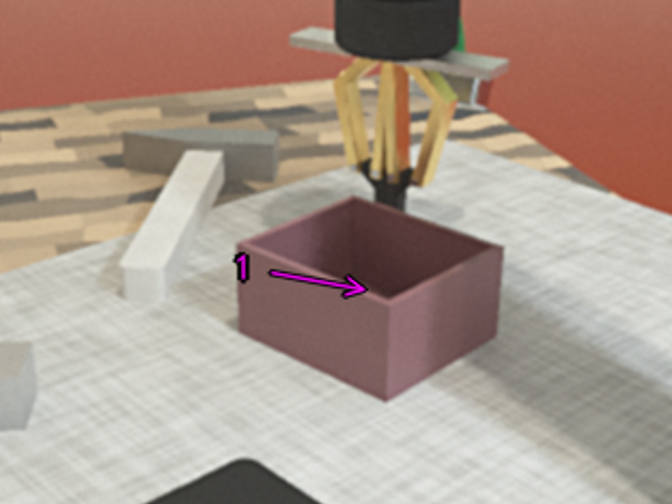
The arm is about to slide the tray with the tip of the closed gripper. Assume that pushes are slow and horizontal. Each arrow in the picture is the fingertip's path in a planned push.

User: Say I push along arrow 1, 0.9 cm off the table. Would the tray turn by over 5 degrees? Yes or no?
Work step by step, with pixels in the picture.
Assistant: The push goes from (271, 272) to (363, 289).
In the picture, it goes mostly right.
The center of mass is at (368, 300). Projected to the push's height, it's at (367, 319).
The push's line passes above the center of mass.
Pushing right, above the center of mass, turns it clockwise.
Answer: Yes
